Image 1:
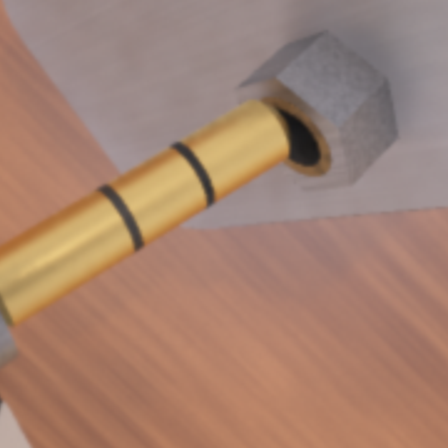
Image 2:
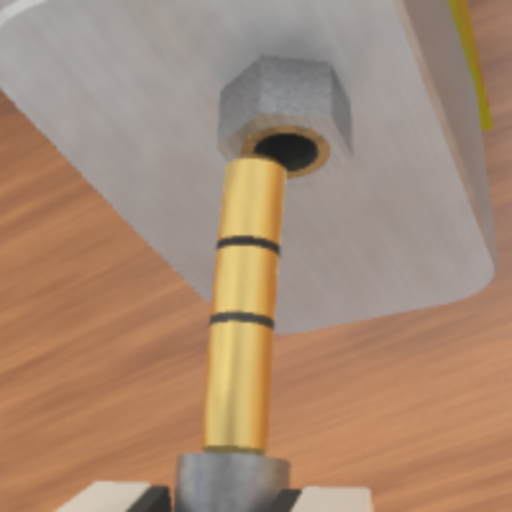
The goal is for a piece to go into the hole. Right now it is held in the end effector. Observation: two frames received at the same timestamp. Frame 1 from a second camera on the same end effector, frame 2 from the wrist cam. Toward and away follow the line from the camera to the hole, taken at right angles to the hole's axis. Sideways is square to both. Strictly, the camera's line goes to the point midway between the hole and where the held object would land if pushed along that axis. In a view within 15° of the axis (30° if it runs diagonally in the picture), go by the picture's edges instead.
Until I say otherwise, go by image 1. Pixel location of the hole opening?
(291,137)
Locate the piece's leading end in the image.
(274,125)
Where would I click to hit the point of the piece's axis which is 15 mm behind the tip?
(137,207)
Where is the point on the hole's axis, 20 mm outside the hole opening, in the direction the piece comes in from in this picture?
(144,278)
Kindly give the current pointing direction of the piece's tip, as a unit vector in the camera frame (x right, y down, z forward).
[0.81, -0.47, 0.35]
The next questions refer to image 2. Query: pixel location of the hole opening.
(285,152)
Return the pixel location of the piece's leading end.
(257,163)
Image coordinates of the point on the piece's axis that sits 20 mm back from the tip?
(239,355)
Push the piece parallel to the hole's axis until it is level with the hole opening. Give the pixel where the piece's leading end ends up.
(257,149)
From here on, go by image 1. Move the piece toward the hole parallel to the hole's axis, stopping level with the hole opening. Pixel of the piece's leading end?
(287,113)
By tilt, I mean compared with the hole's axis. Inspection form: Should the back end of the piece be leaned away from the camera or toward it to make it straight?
The back end should be leaned 6.1° toward the camera.
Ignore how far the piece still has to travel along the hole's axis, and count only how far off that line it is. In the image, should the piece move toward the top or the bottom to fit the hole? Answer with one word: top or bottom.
bottom
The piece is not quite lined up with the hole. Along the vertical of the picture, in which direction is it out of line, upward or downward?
Upward
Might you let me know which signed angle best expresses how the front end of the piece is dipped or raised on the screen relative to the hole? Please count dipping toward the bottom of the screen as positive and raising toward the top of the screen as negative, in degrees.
+11.3°
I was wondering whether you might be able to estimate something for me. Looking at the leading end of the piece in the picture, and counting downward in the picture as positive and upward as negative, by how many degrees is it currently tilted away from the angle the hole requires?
+11.3°
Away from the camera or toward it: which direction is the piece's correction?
Away from the camera.
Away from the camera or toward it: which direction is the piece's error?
Toward the camera.
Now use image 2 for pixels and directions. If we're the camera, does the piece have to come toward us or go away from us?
away from us
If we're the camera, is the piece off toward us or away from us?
toward us
